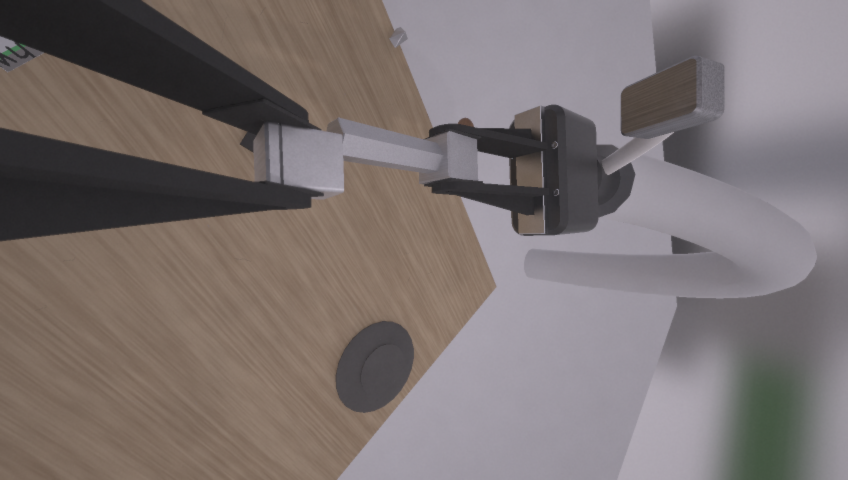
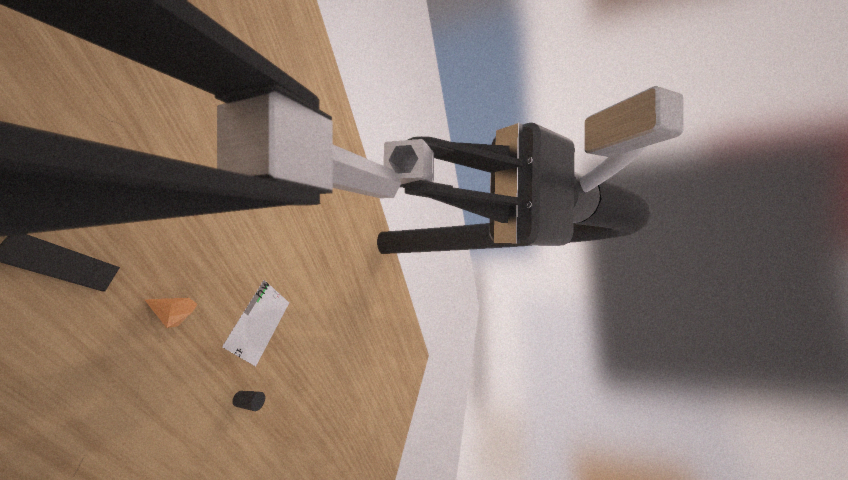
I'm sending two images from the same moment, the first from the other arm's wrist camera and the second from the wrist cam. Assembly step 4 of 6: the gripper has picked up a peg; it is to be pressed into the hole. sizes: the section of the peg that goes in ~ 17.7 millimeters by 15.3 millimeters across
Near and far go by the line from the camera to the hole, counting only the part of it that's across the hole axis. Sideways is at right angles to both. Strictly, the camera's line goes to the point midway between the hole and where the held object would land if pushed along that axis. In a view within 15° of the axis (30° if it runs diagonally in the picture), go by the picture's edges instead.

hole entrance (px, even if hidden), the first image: x=331, y=169
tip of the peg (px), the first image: x=333, y=138
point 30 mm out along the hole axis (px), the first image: x=395, y=176
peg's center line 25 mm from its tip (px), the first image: x=381, y=148
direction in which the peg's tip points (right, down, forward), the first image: [-0.71, 0.05, -0.70]
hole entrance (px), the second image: x=403, y=159
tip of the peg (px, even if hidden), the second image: x=387, y=184
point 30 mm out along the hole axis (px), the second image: x=381, y=142
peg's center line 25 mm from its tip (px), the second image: x=361, y=176
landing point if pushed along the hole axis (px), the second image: x=390, y=185
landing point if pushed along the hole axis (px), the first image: x=323, y=136
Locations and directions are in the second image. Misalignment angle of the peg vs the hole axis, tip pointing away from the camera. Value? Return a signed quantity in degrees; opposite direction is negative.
-6
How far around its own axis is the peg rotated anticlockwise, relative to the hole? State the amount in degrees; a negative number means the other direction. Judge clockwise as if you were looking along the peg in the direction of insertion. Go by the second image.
0
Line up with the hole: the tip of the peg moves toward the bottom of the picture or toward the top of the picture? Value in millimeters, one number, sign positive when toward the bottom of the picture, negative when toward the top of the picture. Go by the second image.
-16.6
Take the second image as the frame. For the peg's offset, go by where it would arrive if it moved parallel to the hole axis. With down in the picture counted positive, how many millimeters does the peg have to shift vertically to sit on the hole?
-16.6 mm
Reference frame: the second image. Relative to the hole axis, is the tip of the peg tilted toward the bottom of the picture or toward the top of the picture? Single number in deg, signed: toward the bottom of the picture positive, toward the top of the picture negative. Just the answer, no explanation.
-5
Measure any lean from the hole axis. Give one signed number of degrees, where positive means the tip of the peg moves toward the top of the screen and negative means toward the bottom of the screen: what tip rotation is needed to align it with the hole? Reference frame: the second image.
-5
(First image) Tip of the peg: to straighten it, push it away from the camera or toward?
Away
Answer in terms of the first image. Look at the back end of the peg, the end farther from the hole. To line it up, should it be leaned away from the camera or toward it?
Toward it
